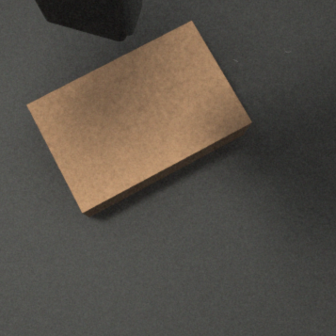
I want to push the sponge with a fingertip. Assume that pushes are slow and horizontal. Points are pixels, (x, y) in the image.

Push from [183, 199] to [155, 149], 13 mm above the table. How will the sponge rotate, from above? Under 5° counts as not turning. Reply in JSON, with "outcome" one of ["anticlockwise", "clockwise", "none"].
{"outcome": "none"}
